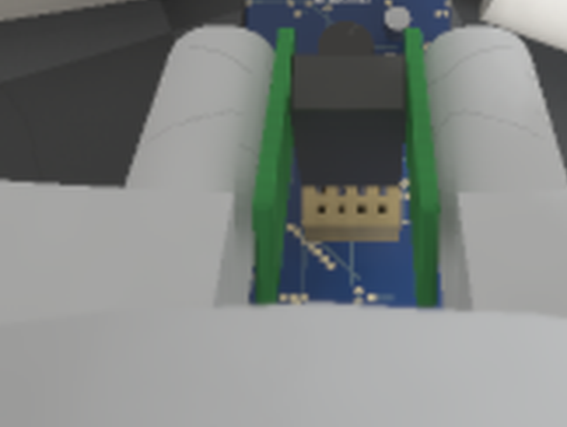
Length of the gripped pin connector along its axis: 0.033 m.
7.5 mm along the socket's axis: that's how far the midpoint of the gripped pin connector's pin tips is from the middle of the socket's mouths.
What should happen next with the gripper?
It's lined up and straight, so slide it straight in.

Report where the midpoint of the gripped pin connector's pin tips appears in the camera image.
[351, 182]

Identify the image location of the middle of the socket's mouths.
[351, 199]

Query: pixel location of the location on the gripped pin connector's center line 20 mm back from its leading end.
[349, 128]

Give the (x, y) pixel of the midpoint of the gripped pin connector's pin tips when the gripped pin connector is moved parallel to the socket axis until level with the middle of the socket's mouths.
[352, 199]

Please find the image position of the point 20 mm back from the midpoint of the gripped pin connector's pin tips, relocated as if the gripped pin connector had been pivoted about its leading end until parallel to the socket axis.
[350, 128]
